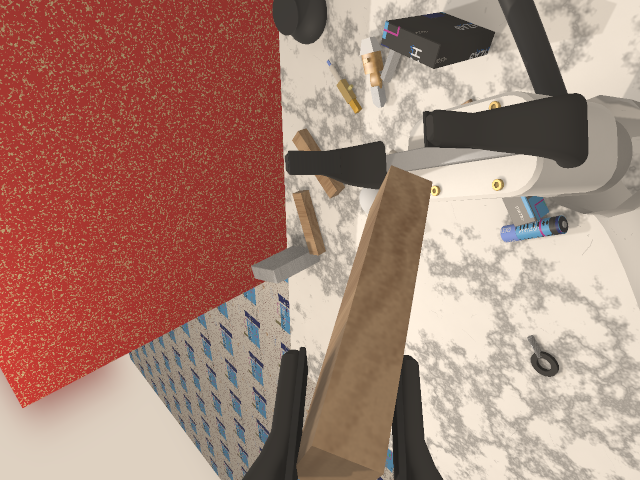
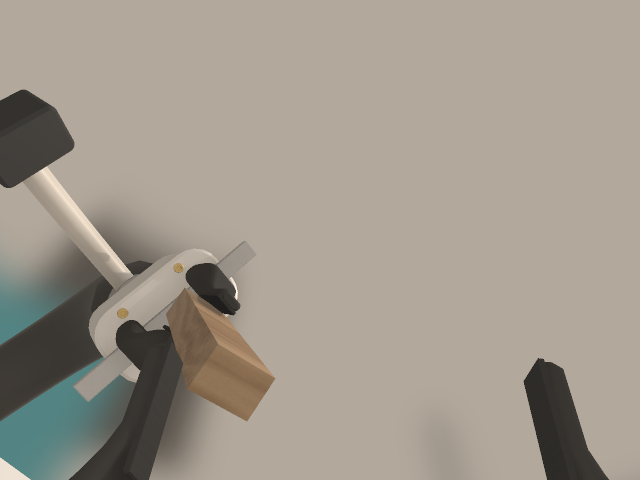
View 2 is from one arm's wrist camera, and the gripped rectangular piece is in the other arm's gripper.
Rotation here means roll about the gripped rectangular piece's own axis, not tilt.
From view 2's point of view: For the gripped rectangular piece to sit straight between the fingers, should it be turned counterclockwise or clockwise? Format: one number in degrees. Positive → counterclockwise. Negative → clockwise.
-17
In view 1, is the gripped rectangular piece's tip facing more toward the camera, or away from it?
away
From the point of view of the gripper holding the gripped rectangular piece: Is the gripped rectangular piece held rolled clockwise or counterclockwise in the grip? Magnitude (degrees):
17 degrees clockwise
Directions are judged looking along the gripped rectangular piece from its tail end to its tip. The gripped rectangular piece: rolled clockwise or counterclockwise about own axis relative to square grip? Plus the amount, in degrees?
17 degrees clockwise
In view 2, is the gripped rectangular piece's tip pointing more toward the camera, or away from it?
toward
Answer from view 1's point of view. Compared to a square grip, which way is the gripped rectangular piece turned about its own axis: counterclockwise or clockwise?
clockwise
